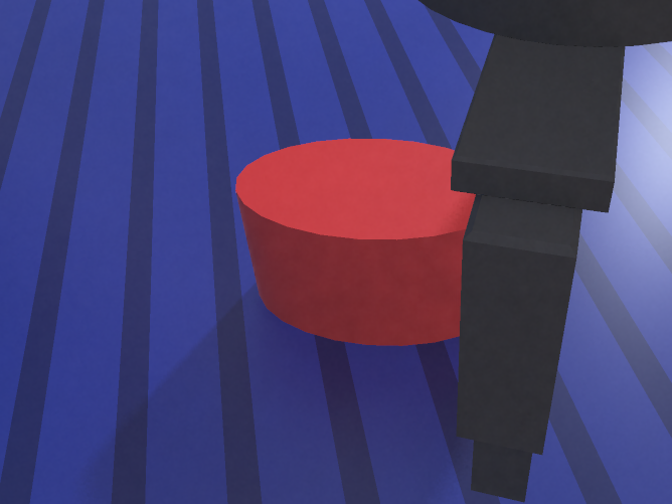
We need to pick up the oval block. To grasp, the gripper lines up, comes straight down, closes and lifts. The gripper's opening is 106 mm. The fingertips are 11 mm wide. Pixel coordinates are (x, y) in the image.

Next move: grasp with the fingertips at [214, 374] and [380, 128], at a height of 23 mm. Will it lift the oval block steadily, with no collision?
Yes
